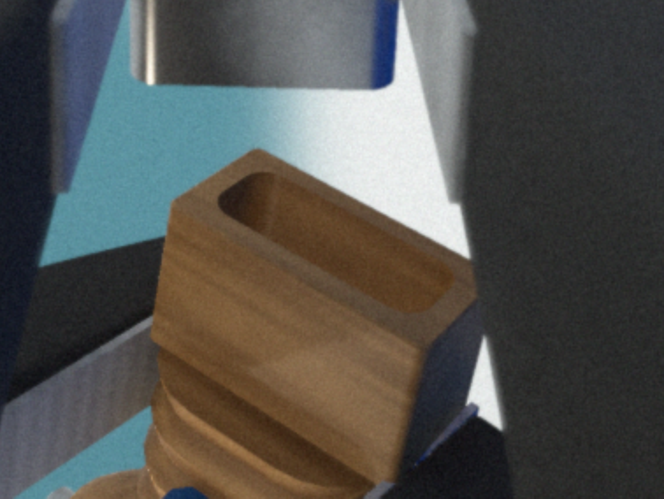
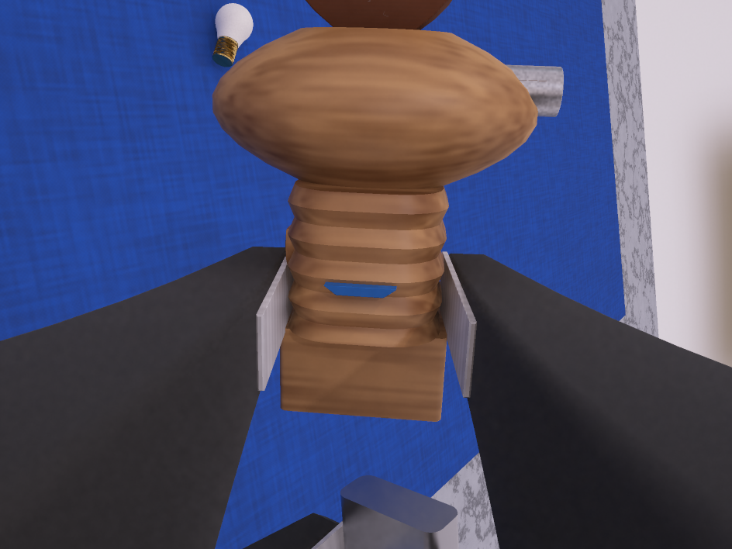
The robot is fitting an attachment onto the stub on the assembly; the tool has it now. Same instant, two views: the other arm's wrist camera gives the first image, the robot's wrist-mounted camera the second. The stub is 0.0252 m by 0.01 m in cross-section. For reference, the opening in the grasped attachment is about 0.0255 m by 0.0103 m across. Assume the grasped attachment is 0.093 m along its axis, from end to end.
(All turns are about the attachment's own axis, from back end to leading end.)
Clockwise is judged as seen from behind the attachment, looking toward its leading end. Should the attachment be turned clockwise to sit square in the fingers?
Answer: No

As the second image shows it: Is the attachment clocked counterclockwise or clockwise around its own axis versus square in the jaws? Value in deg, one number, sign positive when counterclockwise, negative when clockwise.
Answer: -5

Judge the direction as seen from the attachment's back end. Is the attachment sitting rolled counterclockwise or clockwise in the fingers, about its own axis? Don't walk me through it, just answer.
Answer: Clockwise
